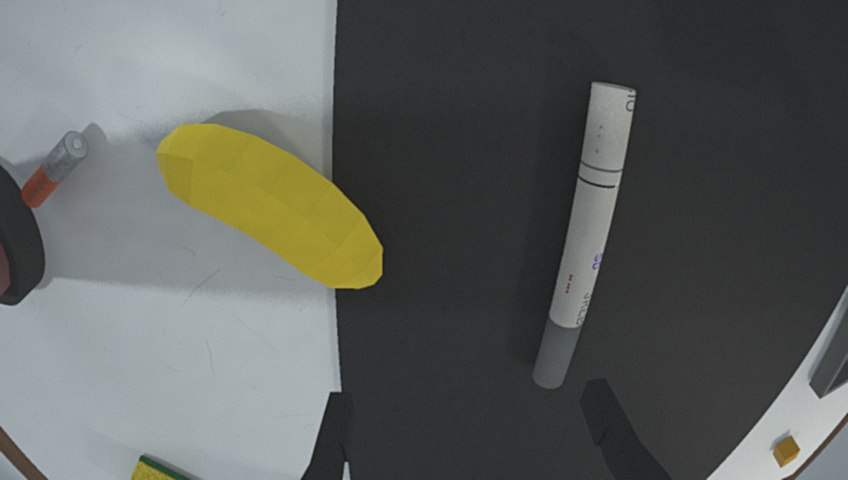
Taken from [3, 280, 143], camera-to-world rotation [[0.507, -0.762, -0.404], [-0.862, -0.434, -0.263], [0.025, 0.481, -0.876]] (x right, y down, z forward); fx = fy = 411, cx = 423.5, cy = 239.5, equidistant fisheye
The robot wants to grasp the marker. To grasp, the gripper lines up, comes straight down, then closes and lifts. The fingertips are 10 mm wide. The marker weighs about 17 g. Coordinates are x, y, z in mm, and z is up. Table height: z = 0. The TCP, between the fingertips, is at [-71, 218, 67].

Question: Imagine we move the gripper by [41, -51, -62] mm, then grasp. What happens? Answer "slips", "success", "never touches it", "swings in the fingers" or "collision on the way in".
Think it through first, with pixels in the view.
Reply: Open fingertips: [529, 261] and [668, 256]
Their height above the table: 5 mm
Way in: clear.
The fingers overlap it by 12 mm from their tips.
Width at the pads: 15 mm
Once gripped, the pads press on it head-on.
Weight: about 17 g
Center of mass: [581, 259], 2 mm horizontally from the middle of where it's gripped
The pads can hold that.
Answer: success
